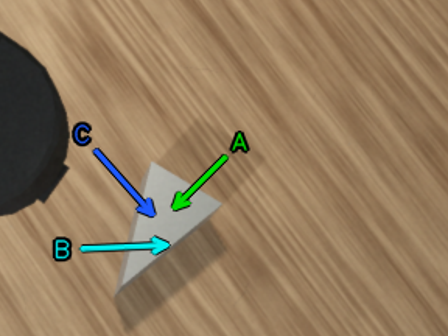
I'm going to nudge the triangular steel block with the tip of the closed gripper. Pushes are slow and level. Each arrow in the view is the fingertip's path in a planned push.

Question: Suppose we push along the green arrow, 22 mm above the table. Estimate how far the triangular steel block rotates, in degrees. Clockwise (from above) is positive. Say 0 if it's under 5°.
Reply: 0
